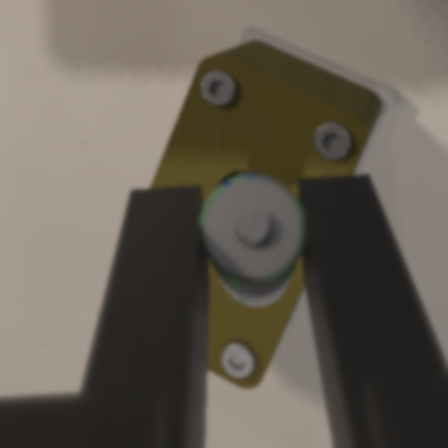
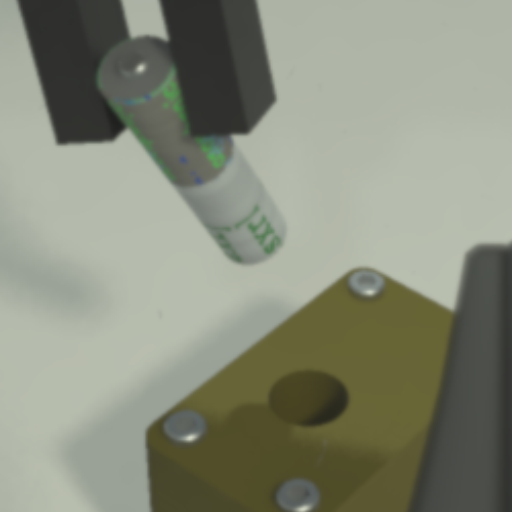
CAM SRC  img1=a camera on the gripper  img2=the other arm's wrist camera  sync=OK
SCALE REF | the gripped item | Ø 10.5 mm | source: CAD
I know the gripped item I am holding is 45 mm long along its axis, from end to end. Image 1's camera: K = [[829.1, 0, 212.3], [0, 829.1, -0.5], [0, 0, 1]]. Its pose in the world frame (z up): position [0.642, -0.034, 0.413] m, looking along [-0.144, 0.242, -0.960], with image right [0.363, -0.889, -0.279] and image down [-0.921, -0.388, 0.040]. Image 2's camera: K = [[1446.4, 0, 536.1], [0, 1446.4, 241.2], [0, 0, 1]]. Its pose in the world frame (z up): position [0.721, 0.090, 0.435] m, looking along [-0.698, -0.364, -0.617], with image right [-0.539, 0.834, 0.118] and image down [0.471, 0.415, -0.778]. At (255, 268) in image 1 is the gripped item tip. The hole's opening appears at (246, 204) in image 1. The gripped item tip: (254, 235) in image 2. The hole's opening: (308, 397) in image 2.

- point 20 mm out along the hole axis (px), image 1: (217, 238)
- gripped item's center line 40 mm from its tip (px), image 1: (253, 232)
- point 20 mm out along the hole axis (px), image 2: (311, 306)
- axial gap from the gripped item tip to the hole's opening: 32 mm
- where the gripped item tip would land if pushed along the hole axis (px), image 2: (255, 386)
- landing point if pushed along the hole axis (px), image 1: (295, 207)

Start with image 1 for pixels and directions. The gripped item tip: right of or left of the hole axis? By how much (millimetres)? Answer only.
right, 9 mm

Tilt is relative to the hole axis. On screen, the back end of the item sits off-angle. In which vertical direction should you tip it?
Down

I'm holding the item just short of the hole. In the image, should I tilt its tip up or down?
Up

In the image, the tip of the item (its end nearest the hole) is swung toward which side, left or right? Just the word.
left

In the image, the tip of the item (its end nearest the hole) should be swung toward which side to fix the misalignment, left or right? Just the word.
right
